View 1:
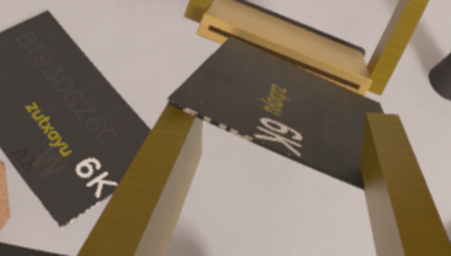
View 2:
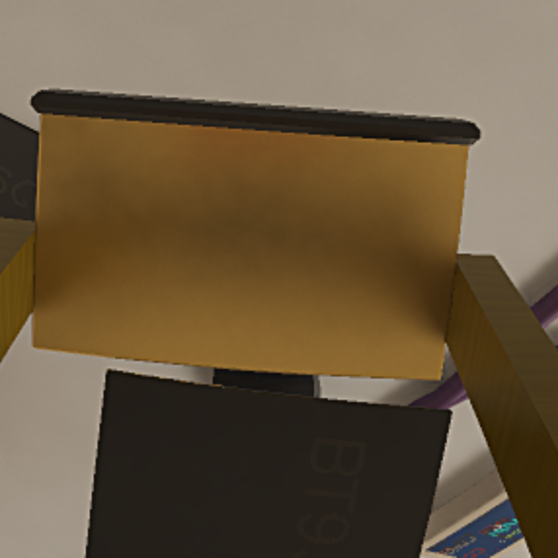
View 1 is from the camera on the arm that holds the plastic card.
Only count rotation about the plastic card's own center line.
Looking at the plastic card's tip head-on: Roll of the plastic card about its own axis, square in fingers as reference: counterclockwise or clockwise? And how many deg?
counterclockwise, 20 degrees
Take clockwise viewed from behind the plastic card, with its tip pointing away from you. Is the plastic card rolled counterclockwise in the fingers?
no
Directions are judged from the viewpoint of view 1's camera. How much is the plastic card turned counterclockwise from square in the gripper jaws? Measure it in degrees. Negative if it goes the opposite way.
-20
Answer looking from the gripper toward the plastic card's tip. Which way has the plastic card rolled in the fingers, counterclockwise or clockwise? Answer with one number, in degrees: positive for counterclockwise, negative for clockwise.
-20
